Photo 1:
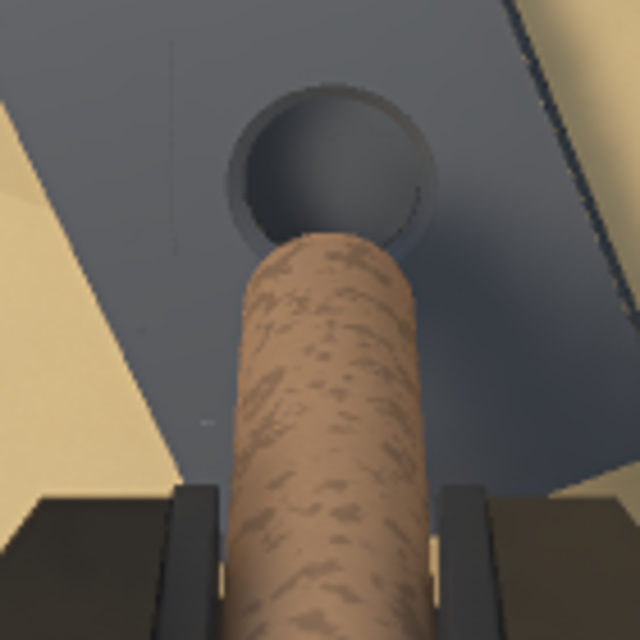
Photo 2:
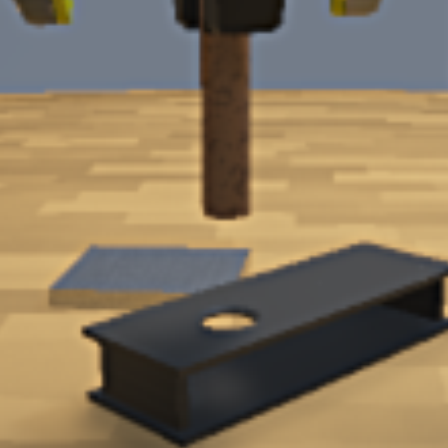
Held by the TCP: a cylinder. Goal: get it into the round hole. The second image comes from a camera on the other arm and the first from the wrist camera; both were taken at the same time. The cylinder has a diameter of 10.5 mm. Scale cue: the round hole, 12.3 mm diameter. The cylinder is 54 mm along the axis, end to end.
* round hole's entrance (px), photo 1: (332, 186)
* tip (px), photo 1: (328, 312)
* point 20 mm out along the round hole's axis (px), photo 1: (332, 291)
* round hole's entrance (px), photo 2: (228, 316)
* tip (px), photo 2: (226, 213)
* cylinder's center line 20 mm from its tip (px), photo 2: (225, 123)
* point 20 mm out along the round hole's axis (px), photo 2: (226, 231)
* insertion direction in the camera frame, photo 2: [-0.01, 0.95, 0.31]
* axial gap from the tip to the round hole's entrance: 24.0 mm
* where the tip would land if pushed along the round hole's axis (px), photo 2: (228, 316)
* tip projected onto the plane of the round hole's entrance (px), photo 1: (328, 183)
